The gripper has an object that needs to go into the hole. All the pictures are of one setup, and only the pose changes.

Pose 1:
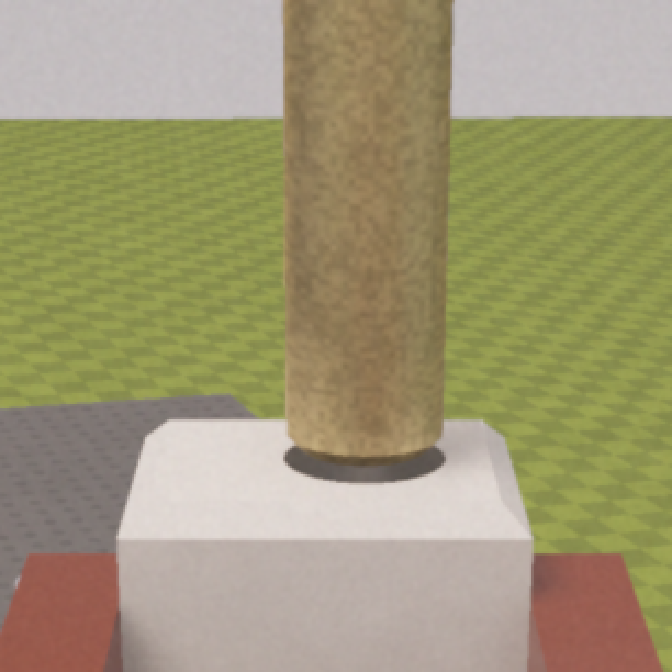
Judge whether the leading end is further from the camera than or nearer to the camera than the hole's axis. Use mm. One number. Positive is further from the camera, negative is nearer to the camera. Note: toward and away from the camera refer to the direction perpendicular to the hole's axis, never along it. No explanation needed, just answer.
0
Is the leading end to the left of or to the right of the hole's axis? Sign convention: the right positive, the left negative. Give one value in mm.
0
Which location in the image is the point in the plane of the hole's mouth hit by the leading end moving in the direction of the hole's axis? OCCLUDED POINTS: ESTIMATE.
[364, 457]

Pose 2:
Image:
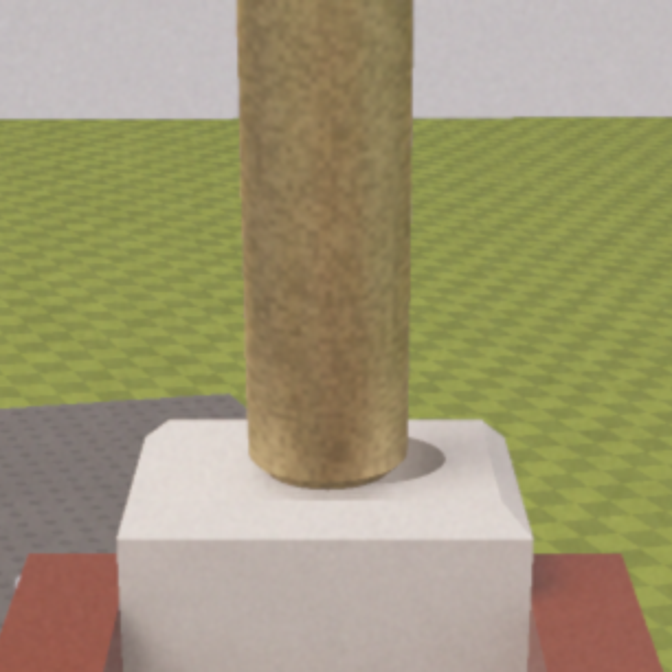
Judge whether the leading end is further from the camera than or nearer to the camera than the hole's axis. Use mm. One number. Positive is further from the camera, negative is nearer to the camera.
-3
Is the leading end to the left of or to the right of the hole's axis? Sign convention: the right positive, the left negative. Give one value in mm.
-3
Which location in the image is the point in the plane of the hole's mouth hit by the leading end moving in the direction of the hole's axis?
[328, 470]

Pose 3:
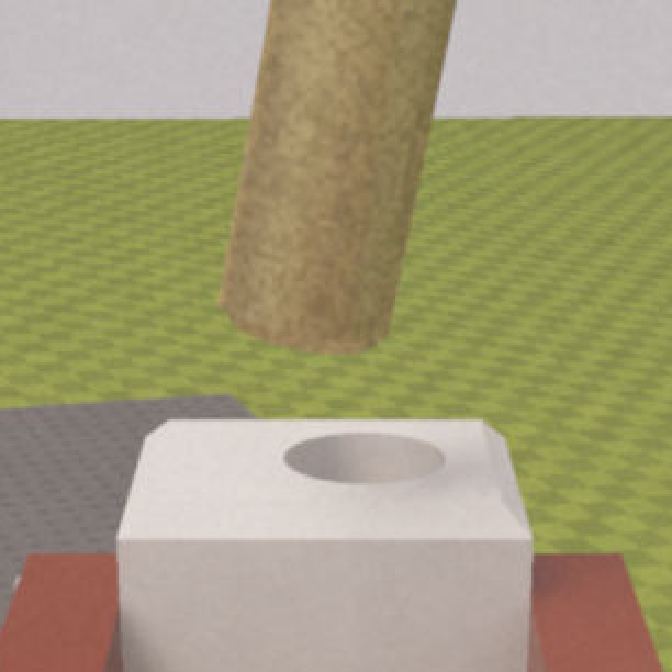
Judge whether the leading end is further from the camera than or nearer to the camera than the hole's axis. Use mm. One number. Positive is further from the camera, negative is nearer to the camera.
-11
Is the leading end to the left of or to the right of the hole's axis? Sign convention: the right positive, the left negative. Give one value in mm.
-5
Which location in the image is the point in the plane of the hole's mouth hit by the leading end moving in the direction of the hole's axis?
[301, 501]

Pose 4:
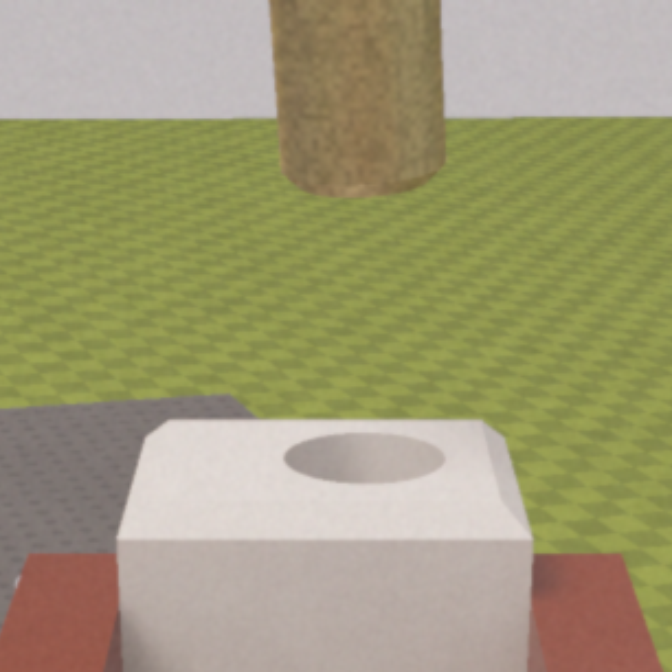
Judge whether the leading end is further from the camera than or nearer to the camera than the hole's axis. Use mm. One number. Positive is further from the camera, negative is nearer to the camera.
0
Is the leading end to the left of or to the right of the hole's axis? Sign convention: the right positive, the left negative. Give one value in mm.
0
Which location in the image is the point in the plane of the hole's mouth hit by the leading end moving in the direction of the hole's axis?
[362, 457]

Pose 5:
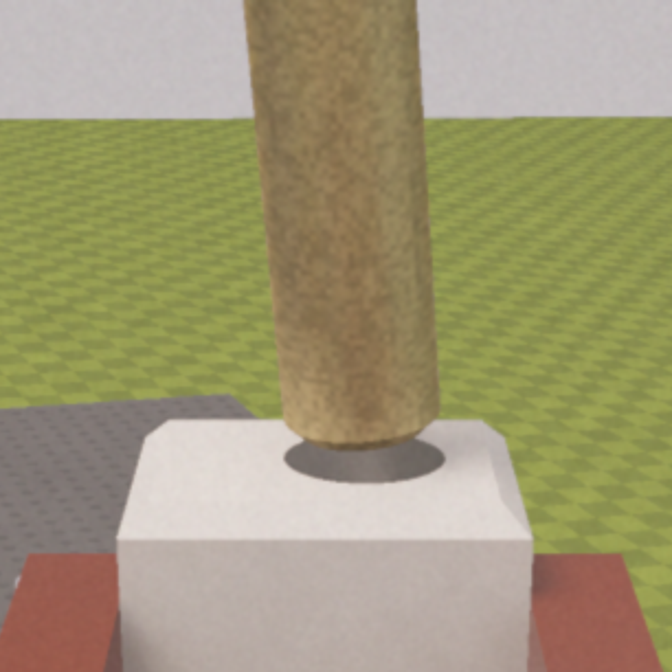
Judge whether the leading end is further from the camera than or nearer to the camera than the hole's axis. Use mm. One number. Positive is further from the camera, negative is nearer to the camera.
0
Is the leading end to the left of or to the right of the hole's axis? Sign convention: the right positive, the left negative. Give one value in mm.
0
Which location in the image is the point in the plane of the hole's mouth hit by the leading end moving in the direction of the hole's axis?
[362, 458]

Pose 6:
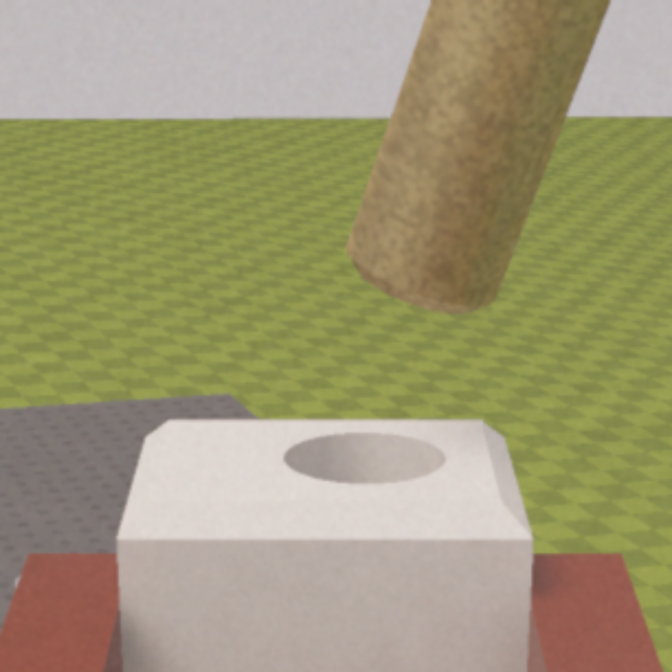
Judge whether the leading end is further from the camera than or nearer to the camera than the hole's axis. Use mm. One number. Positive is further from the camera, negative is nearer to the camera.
4
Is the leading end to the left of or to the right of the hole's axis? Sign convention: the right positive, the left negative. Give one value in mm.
4
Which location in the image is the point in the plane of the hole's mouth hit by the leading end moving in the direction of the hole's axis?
[412, 444]

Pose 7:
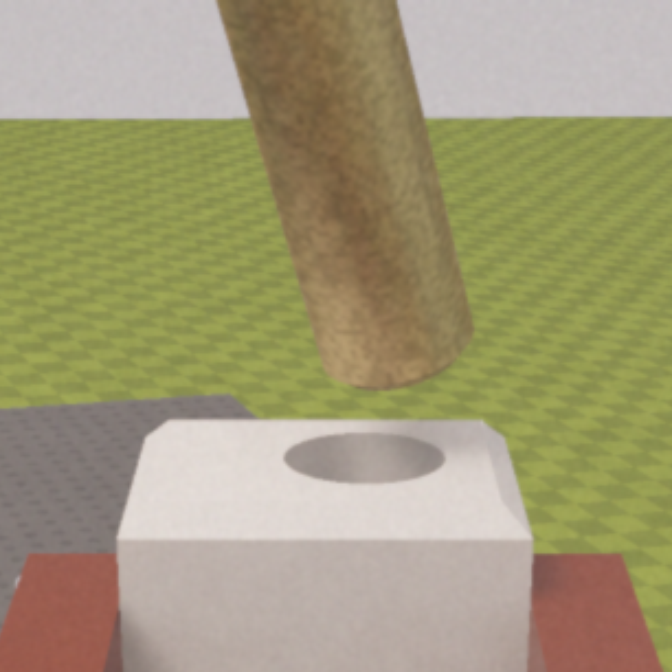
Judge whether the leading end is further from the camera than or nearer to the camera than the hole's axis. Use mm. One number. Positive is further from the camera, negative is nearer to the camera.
4
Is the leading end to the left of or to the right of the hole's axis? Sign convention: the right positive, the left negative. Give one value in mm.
3
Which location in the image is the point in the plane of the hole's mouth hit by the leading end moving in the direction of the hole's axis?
[399, 443]

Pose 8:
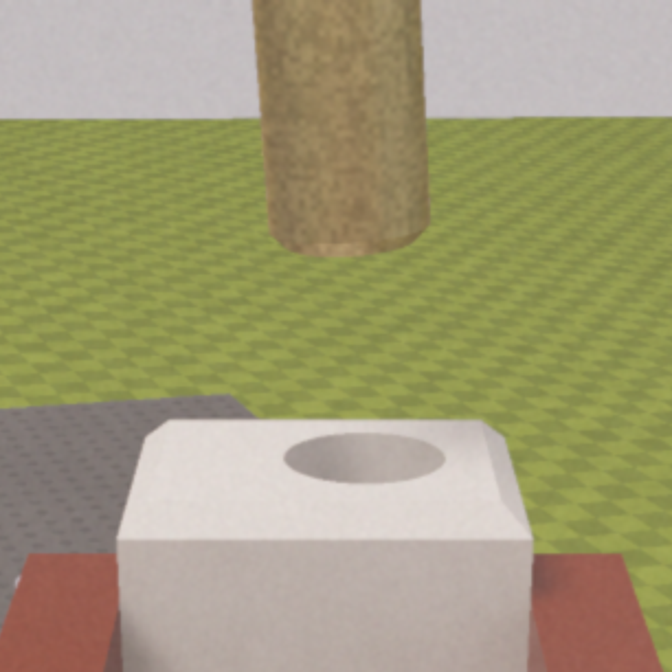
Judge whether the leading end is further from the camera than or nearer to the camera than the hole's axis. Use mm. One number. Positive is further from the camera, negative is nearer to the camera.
1
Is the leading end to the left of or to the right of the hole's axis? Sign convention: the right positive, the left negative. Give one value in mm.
-1
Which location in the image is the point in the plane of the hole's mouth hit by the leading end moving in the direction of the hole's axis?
[349, 452]
